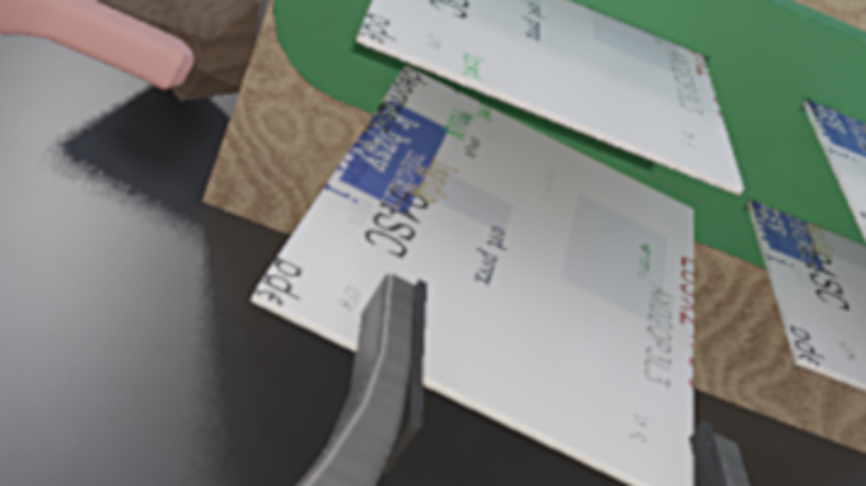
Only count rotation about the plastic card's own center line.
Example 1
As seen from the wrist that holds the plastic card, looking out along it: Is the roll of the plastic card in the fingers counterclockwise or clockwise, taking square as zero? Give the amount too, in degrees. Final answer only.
6 degrees counterclockwise
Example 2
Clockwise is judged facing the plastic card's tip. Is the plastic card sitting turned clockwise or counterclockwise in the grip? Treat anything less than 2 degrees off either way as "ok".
Clockwise
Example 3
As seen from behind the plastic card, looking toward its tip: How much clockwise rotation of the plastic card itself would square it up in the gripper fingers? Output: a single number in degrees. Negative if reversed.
+6
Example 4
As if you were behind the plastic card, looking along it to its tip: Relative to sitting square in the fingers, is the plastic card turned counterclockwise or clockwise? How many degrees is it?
6 degrees counterclockwise
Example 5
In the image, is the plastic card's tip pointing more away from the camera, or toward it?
Away
